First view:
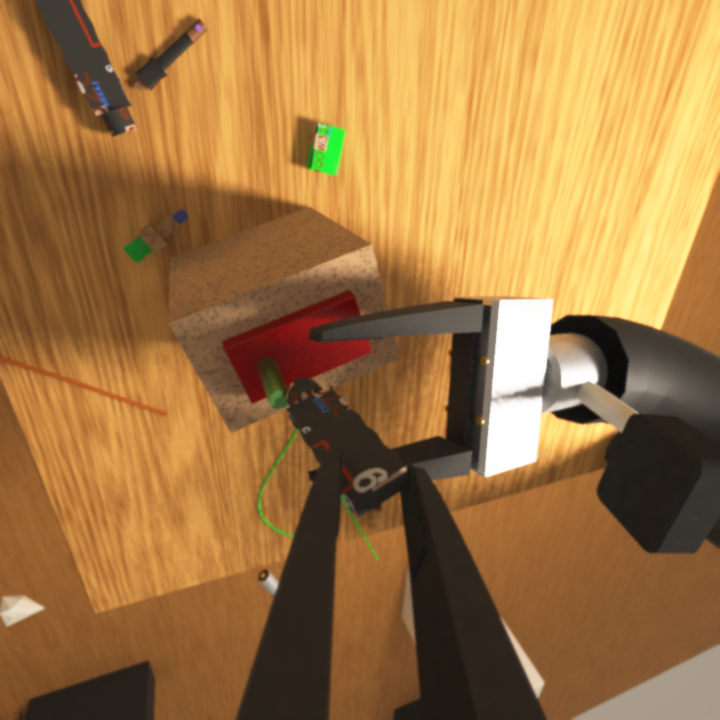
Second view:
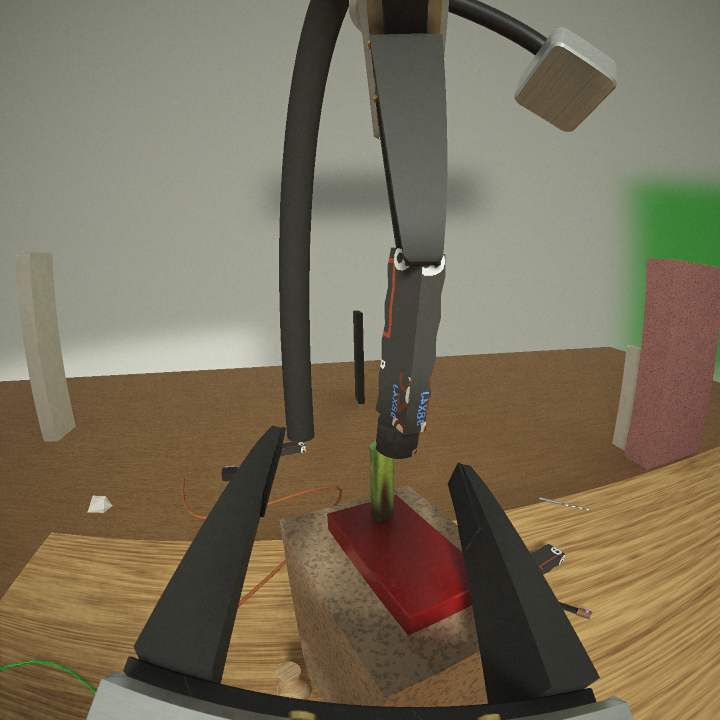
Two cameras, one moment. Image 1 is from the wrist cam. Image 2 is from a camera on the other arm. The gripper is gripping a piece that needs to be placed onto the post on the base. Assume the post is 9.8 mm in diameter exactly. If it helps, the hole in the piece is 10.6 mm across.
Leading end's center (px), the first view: (302, 393)
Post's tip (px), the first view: (281, 402)
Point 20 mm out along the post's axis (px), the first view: (291, 428)
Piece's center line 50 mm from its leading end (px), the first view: (351, 454)
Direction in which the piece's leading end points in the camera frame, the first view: [-0.44, -0.36, 0.82]
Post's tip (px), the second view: (381, 441)
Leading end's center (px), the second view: (396, 448)
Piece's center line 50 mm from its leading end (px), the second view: (410, 316)
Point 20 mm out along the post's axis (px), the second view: (381, 393)
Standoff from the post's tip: 1.1 mm
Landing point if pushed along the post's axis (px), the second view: (396, 451)
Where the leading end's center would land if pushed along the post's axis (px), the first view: (302, 391)

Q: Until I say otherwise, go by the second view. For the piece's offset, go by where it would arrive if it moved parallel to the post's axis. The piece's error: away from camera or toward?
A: Toward the camera.

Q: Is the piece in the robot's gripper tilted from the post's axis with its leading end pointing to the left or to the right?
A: Left

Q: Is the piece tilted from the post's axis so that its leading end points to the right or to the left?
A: Left

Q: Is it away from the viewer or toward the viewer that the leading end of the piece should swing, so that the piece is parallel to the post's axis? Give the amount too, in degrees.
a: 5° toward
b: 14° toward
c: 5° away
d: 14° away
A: a

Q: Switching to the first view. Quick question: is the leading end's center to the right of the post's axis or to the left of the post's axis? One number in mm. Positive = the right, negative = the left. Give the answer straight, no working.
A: 10.1

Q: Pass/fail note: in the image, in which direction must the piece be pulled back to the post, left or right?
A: Left
